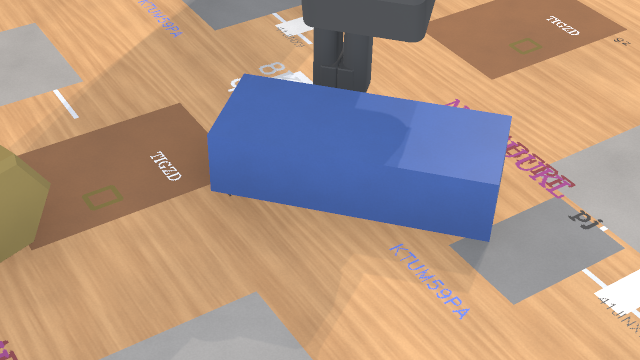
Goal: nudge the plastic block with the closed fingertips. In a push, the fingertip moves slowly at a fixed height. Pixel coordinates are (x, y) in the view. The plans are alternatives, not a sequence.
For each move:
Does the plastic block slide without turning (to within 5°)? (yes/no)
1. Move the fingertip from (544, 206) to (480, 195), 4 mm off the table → yes
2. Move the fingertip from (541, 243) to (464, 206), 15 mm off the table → yes
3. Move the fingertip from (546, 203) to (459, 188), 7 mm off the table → yes
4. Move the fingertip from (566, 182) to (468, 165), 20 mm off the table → yes
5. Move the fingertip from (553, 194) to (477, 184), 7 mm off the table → yes
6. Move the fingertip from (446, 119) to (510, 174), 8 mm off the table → no
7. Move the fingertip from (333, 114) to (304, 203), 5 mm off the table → no
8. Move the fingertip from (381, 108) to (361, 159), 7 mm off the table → yes
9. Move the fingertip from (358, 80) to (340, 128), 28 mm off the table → no
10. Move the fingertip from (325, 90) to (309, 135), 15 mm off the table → no
